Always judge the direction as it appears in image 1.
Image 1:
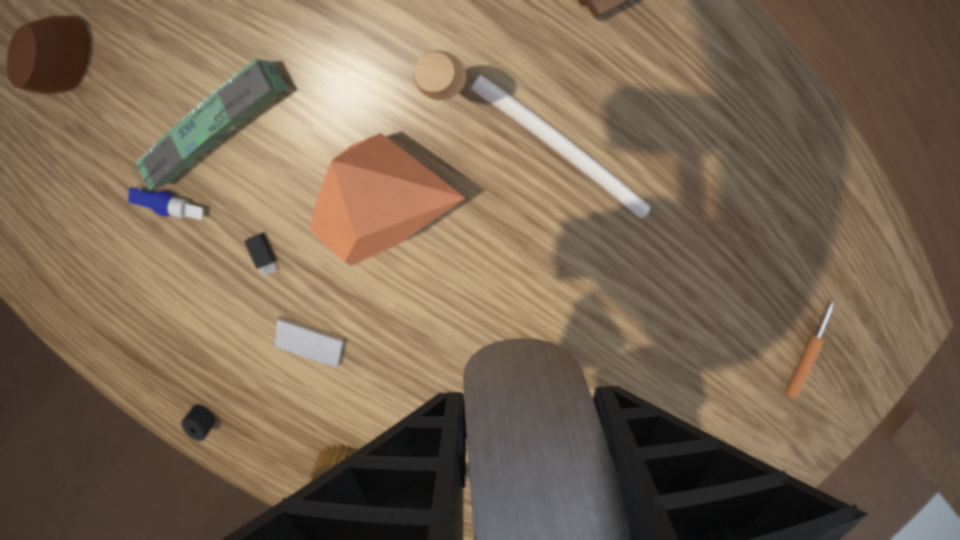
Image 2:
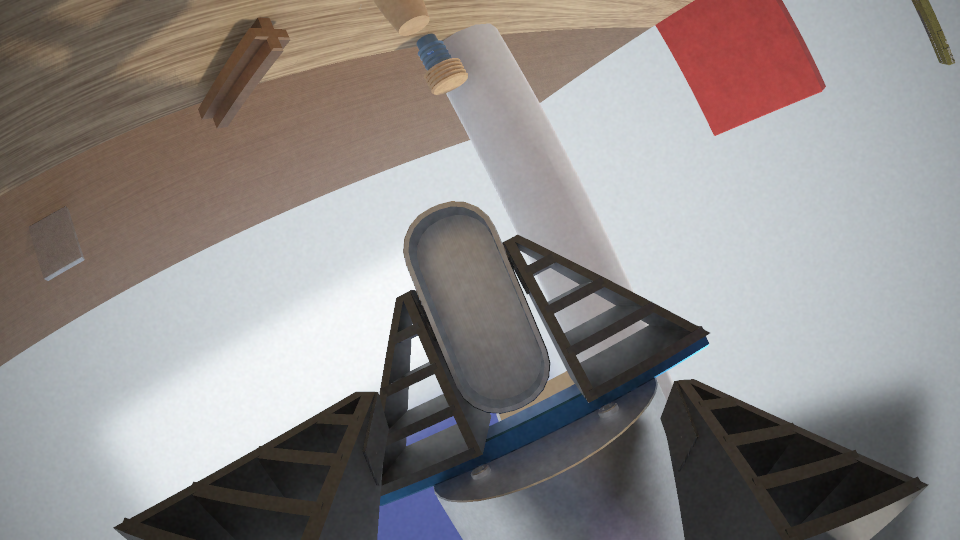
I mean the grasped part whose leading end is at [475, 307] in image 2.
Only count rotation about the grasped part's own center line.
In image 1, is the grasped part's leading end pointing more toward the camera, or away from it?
Away
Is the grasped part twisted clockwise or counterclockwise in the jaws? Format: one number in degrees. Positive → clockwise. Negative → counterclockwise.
-4
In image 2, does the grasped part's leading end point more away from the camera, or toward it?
Toward
